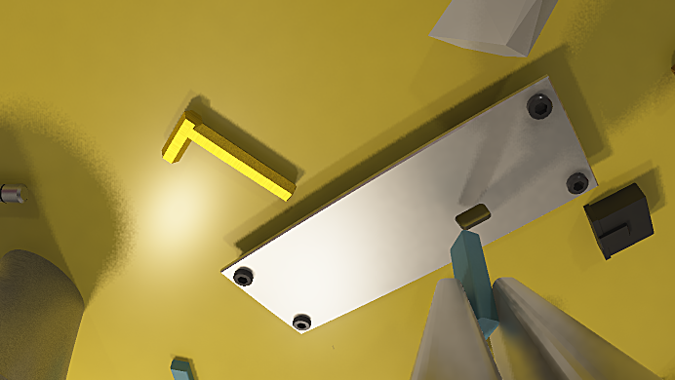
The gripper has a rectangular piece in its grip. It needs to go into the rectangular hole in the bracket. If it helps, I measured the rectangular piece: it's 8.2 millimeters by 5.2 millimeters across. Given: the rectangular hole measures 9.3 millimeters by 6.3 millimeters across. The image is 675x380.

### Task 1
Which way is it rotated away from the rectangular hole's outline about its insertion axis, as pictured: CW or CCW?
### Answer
CCW
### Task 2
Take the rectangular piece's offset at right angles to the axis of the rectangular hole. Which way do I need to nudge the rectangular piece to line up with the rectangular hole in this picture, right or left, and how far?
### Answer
Right, 4.0 mm
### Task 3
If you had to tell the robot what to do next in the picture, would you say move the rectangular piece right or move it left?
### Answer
I'd say move it right.
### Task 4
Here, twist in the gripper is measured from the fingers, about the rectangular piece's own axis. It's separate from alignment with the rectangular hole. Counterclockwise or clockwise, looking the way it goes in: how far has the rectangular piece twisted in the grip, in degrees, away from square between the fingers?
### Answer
clockwise, 23 degrees
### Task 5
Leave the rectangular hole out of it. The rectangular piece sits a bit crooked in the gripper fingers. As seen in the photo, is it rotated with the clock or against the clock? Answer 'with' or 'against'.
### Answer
with
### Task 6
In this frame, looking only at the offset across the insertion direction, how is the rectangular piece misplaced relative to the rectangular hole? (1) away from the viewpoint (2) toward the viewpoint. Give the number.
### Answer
1
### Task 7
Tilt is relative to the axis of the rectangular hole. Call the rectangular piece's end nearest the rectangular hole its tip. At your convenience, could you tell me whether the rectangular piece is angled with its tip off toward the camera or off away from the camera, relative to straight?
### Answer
Away
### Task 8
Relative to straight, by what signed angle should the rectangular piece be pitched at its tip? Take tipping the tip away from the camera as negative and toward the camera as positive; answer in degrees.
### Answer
+3°
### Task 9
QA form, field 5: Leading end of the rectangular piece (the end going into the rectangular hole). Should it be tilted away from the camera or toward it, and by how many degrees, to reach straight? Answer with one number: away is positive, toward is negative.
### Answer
-3°
